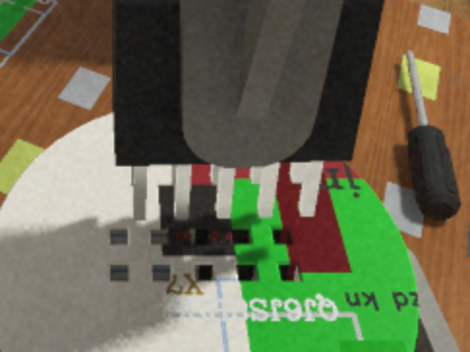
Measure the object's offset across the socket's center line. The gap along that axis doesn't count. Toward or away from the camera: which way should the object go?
Toward the camera

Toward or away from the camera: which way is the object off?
Away from the camera

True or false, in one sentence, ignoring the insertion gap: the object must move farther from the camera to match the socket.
False, it must not move farther from the camera.

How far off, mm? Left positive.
-2 mm

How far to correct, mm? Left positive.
2 mm

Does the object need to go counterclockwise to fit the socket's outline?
No

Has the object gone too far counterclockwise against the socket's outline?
Yes
